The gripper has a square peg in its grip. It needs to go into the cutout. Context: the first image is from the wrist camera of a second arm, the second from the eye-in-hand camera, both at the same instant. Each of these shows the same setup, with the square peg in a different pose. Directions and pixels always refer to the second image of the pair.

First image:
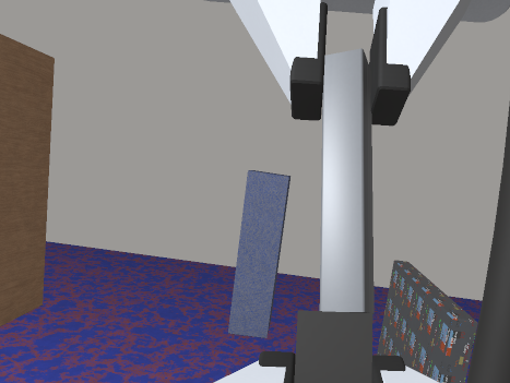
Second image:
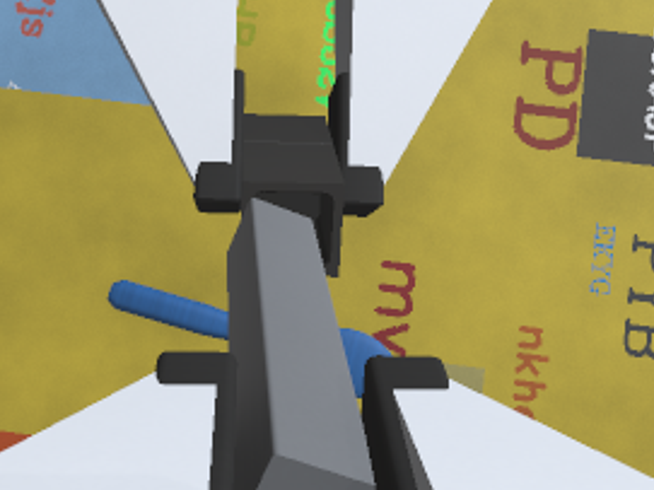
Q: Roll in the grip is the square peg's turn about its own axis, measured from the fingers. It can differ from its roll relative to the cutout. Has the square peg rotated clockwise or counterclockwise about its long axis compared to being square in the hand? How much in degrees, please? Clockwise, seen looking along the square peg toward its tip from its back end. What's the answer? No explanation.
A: 20 deg clockwise

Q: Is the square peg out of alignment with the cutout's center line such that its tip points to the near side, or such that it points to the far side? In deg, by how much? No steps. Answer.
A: 0 deg
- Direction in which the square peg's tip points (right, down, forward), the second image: [-0.06, -0.28, 0.96]

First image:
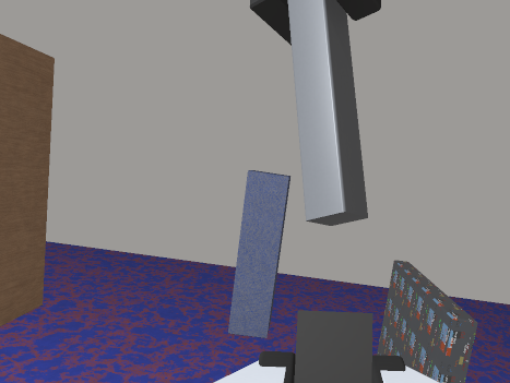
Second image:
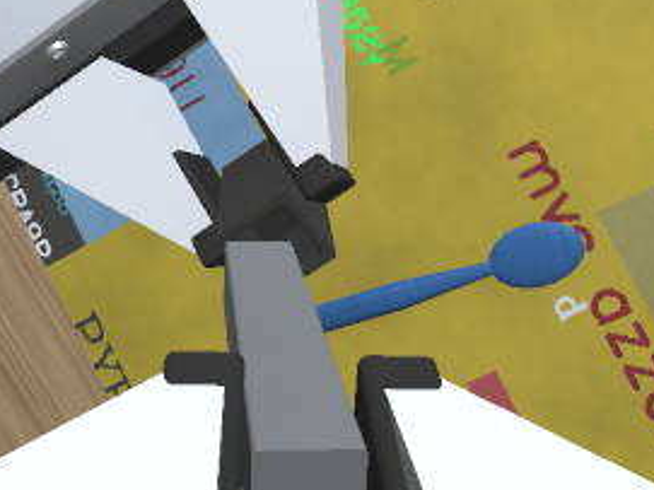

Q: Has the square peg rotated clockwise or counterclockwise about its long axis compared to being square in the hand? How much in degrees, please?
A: 0 deg

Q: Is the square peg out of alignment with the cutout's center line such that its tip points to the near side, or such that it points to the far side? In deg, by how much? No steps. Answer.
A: 7 deg to the far side
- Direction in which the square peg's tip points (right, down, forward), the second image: [-0.10, -0.17, 0.98]

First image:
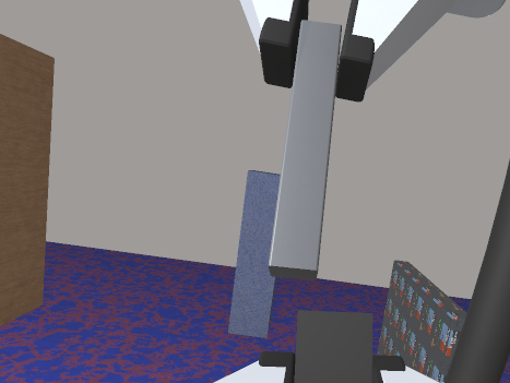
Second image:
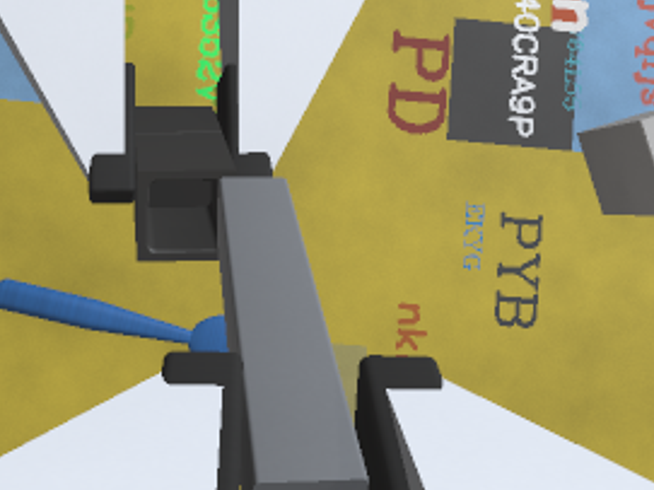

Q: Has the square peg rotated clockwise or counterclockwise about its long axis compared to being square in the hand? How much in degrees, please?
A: 1 deg clockwise

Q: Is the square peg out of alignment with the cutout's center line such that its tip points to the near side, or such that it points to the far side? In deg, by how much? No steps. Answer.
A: 4 deg to the near side
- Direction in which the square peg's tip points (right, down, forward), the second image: [-0.11, -0.36, 0.92]

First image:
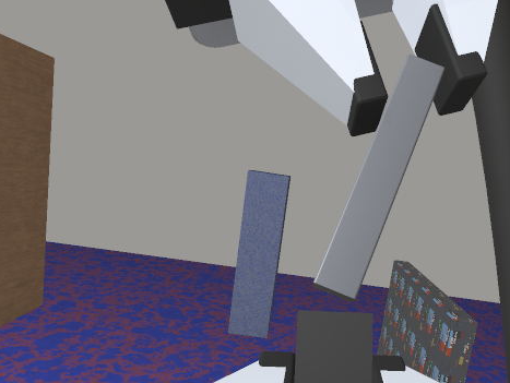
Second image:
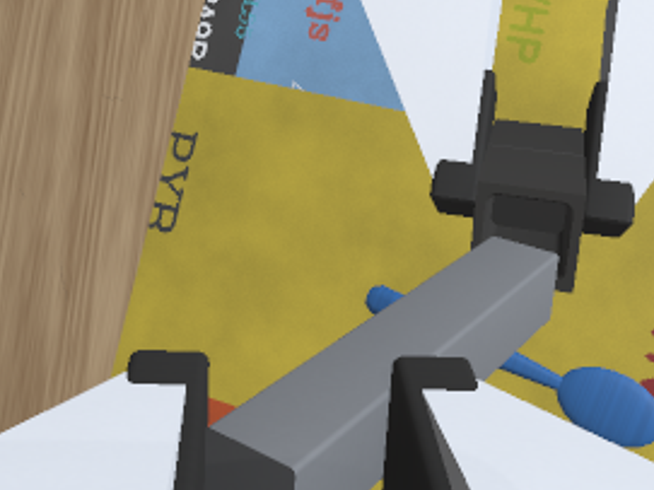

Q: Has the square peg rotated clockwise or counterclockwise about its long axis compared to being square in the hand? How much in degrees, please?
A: 1 deg clockwise

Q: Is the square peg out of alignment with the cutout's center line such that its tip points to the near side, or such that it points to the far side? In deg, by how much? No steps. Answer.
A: 1 deg to the far side
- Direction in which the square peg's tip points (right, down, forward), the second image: [0.59, -0.19, 0.78]
